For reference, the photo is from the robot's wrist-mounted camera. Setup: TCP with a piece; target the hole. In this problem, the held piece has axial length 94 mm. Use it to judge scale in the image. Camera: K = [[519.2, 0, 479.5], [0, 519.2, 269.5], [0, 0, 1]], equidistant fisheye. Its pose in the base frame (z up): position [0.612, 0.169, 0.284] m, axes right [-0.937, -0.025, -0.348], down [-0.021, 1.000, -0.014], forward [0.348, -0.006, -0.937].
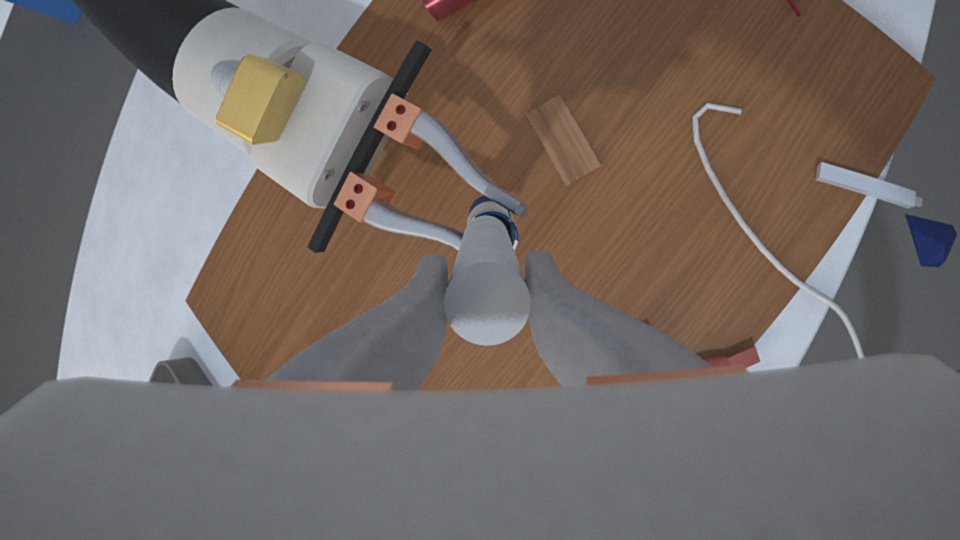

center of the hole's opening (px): [491, 237]
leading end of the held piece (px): [485, 237]
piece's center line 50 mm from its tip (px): [486, 262]
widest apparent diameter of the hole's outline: 47 px
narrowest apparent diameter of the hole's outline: 46 px
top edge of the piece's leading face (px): [485, 215]
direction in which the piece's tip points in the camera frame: [0.01, -0.19, 0.98]
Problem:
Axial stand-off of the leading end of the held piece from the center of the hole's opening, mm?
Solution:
Unclear when looking along the axis: probably 0 to 6 mm. A side view would help.
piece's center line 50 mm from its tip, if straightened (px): [486, 271]
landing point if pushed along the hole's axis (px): [485, 237]
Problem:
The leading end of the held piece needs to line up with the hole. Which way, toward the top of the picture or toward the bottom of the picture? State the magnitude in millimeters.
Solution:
0 mm
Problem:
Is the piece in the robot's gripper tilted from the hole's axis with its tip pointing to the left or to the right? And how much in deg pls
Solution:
0°
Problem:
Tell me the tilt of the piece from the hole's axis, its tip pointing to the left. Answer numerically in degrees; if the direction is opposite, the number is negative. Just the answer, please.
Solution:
0
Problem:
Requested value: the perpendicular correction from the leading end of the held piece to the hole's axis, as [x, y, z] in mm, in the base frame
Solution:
[-1.9, 0.1, -0.7]
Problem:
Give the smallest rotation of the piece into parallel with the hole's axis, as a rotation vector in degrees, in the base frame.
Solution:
[-3, 0, -1]
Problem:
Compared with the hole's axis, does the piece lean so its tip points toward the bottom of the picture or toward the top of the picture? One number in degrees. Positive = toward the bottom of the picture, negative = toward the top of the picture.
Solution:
3
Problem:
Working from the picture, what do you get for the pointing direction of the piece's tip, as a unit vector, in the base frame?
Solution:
[0.34, -0.20, -0.92]
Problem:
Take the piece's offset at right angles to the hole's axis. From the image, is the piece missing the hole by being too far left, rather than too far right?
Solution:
Yes
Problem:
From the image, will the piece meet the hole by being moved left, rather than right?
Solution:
No
